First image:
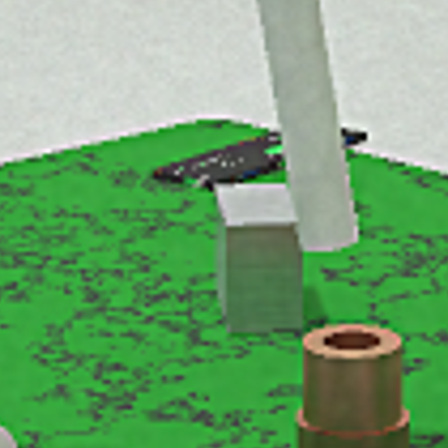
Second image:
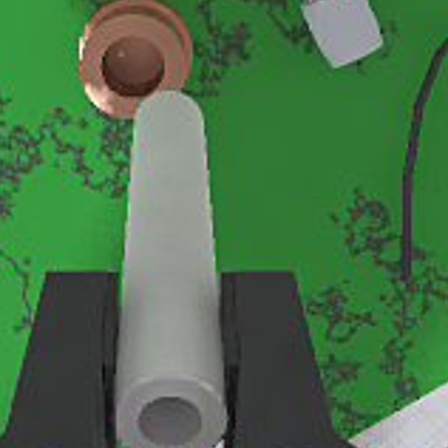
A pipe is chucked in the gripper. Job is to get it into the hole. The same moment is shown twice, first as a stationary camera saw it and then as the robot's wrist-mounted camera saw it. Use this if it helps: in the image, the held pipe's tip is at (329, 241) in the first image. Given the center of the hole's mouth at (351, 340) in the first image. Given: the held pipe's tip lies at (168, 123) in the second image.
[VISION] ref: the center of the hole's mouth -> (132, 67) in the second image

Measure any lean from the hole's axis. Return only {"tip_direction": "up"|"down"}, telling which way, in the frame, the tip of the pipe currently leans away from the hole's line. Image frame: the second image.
{"tip_direction": "up"}
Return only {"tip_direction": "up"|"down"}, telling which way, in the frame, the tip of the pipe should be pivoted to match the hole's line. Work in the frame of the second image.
{"tip_direction": "down"}
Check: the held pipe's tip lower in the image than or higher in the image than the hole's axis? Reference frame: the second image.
Lower
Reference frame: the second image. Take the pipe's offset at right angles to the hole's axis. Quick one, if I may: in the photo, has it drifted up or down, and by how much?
Down, 8 mm
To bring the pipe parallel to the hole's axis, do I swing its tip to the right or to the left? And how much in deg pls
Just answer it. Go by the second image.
0°
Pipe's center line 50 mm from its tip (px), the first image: (298, 61)
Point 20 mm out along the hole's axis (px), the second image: (129, 81)
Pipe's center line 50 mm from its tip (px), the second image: (169, 221)
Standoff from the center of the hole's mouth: 31 mm
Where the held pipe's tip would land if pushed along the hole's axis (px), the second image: (169, 96)
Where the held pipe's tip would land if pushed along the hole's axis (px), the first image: (330, 353)
